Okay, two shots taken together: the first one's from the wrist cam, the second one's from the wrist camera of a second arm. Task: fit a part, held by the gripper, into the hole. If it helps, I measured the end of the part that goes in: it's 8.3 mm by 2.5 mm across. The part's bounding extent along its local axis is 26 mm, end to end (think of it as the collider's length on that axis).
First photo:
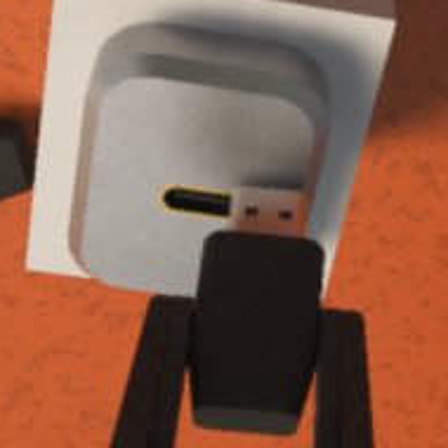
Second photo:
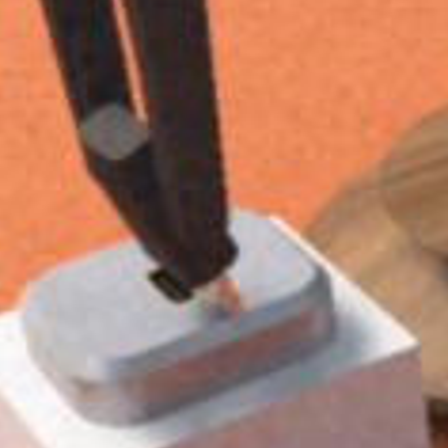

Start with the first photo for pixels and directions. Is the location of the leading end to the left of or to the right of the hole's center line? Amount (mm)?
right, 7.2 mm

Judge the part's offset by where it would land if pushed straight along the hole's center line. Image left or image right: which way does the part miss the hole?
Image right

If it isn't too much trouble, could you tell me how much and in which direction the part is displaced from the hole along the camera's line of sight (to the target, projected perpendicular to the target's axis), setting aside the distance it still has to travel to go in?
2.5 mm toward the camera

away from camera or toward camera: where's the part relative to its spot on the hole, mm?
toward camera, 2.5 mm

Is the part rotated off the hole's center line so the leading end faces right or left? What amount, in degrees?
right, 2 degrees

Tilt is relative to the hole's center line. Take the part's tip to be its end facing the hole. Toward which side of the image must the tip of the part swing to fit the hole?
Left

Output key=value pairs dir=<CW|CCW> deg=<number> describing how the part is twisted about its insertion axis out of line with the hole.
dir=CCW deg=6

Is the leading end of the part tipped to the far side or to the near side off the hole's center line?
near side

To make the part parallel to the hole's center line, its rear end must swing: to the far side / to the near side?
near side
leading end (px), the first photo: [270, 193]
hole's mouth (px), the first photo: [203, 202]
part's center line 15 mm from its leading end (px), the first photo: [256, 318]
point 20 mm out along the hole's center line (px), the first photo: [187, 333]
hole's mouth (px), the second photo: [171, 285]
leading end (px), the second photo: [222, 297]
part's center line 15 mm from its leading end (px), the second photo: [161, 204]
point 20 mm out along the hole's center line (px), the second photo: [143, 132]
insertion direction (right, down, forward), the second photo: [0.06, 0.83, 0.56]
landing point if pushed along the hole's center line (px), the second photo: [222, 302]
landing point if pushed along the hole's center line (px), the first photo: [270, 189]
